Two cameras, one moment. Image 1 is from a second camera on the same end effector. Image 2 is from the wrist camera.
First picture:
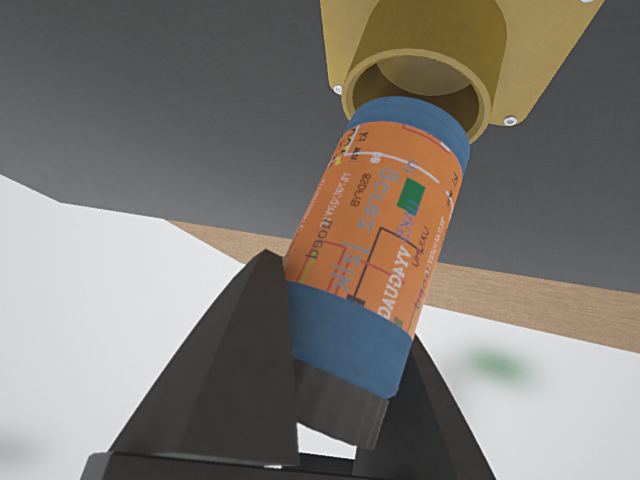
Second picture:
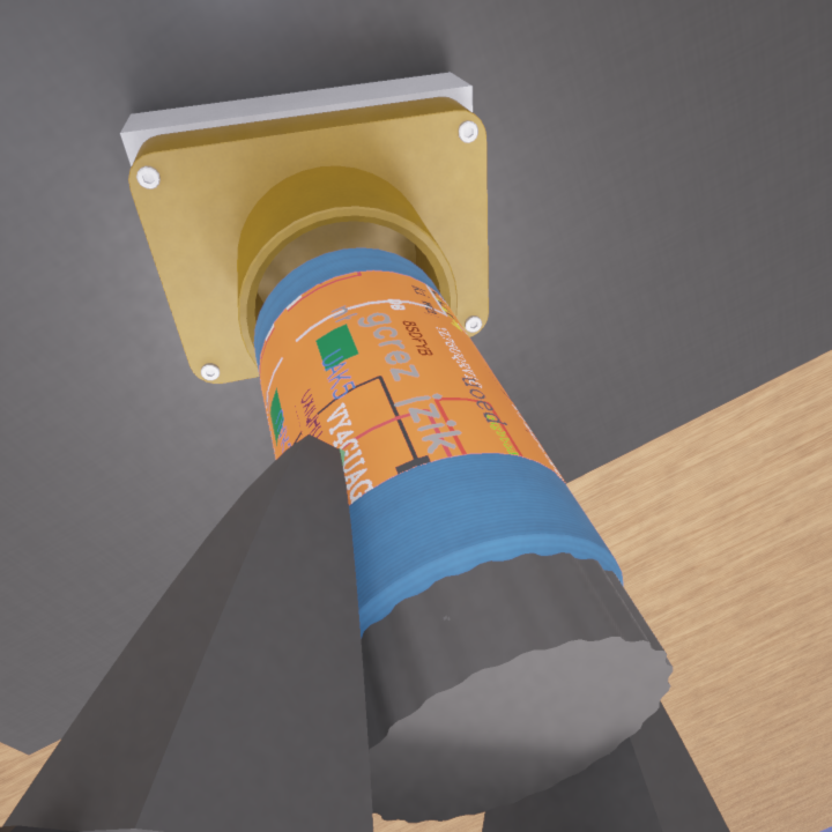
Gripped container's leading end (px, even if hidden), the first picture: (406, 141)
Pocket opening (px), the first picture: (410, 113)
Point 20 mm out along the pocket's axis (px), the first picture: (397, 157)
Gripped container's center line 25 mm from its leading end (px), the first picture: (385, 197)
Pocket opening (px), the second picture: (351, 316)
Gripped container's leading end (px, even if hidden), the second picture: (351, 334)
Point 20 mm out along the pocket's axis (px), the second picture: (364, 357)
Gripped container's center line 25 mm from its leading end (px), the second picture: (377, 398)
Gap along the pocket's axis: 11.4 mm
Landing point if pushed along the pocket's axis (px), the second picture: (344, 312)
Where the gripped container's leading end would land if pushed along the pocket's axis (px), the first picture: (414, 116)
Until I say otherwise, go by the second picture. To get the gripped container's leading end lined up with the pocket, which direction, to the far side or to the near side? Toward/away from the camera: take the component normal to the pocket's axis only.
Far side
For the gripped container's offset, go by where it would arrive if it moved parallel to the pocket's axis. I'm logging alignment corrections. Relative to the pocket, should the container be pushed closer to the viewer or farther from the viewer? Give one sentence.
It should be pushed farther from the viewer.
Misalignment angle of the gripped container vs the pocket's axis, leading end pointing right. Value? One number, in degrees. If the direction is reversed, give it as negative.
-3
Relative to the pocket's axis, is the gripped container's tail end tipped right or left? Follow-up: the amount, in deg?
3° right
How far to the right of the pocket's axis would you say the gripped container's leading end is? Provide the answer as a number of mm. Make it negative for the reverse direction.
-1.4
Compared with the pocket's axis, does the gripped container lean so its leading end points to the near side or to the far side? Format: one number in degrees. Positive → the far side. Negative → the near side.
-4
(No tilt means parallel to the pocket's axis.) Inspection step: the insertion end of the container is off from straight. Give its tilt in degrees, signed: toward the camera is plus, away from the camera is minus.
4°
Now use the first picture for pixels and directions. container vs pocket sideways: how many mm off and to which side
1.7 mm, right
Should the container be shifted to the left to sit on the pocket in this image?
Yes
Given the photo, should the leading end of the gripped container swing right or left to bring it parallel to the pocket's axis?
Left
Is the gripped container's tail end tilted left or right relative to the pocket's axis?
Left
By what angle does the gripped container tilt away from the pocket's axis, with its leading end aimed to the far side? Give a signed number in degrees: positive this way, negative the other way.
+4
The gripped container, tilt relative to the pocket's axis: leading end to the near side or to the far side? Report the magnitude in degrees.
4° to the far side
